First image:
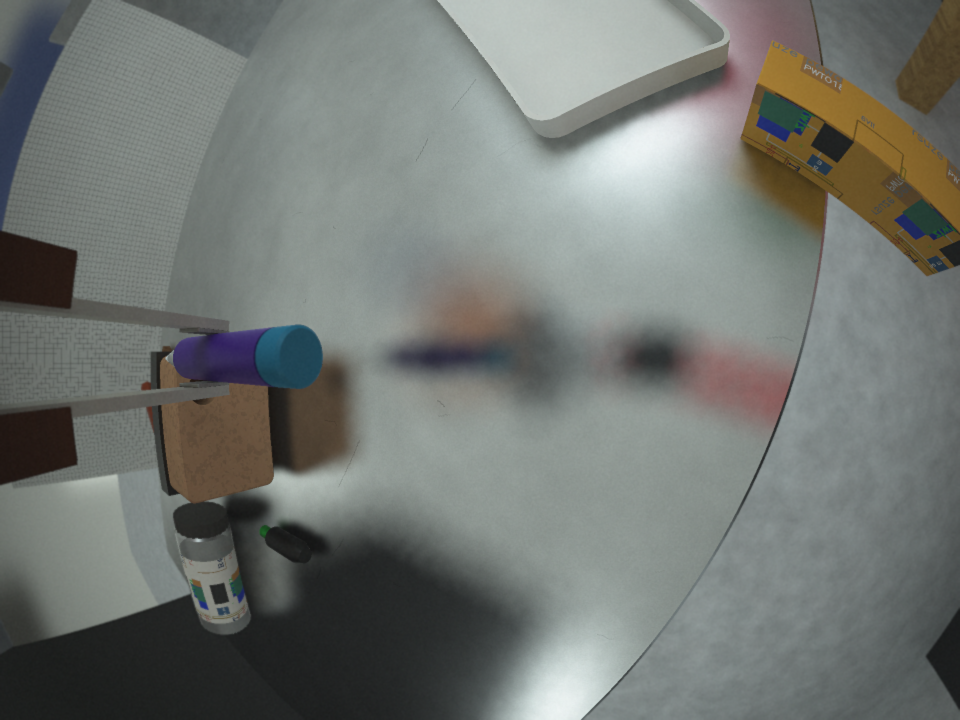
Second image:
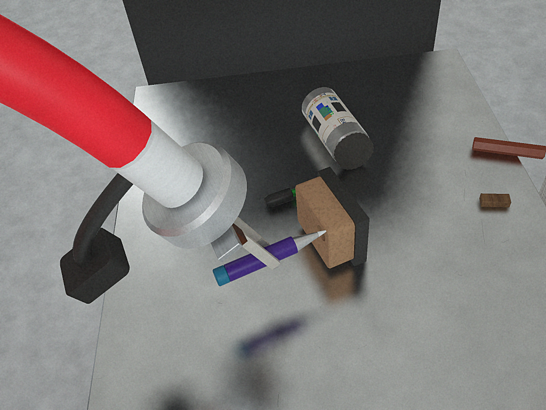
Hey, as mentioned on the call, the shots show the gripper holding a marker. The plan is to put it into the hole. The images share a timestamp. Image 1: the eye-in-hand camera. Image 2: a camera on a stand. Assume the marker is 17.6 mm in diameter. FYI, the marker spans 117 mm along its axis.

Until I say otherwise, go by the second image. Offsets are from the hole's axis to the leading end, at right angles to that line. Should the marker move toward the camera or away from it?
away
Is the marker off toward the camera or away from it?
toward
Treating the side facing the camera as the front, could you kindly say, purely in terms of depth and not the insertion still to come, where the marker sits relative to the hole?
In front of it
